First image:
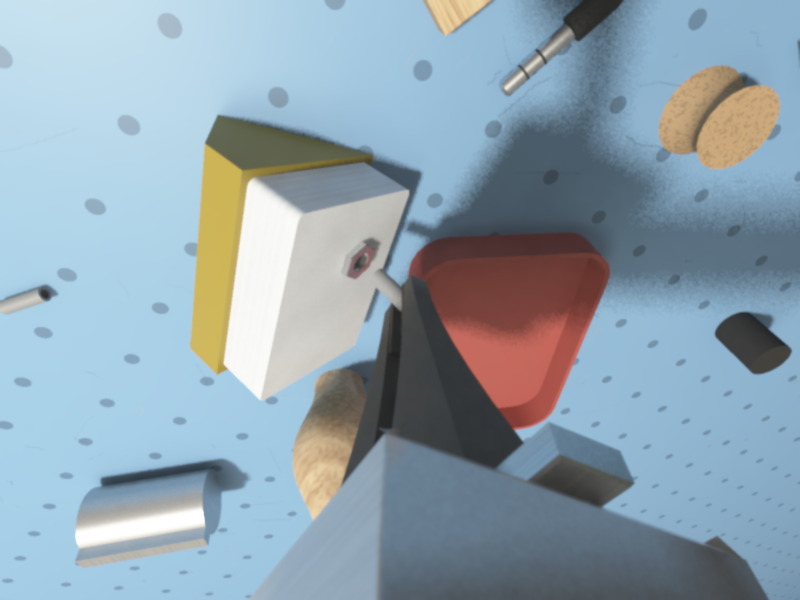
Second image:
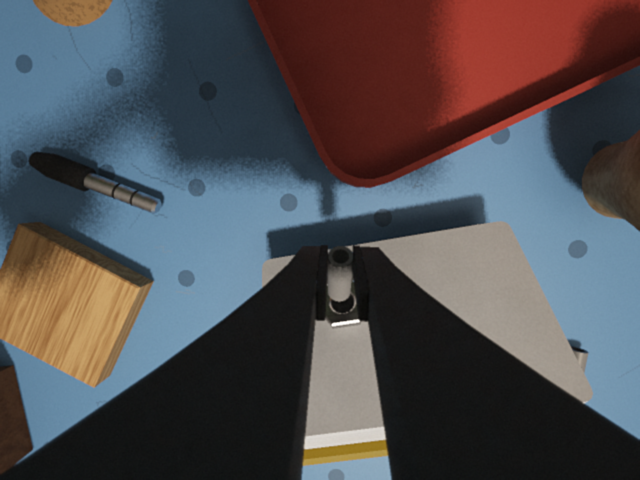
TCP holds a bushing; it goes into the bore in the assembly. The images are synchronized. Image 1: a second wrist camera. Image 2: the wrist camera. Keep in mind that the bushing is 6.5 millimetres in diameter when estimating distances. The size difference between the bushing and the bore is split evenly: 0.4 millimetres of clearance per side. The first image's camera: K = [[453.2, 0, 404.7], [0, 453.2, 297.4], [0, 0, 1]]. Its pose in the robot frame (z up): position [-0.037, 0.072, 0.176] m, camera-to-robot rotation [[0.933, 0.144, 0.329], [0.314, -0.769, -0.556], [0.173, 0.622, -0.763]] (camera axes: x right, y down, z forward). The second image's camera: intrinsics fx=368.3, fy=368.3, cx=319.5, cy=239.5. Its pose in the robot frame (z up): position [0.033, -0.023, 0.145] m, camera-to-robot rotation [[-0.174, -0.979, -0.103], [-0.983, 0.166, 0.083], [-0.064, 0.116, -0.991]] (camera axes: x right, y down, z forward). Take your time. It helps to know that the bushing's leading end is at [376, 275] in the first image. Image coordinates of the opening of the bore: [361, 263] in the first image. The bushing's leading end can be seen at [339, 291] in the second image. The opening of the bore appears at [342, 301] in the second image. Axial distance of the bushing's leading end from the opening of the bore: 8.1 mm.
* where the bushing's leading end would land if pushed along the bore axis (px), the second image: [342, 303]
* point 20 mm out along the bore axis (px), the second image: [333, 267]
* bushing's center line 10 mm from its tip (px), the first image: [394, 293]
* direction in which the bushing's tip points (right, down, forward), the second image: [0.02, 0.57, 0.82]
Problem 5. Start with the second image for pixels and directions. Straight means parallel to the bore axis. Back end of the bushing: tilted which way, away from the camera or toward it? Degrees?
Toward the camera, 2°
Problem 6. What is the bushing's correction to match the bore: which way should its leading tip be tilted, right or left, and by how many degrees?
Right, 8 degrees
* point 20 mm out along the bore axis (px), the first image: [401, 292]
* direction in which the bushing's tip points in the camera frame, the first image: [-0.69, -0.67, 0.28]
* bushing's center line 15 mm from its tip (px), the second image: [340, 263]
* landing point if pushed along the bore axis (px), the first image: [360, 263]
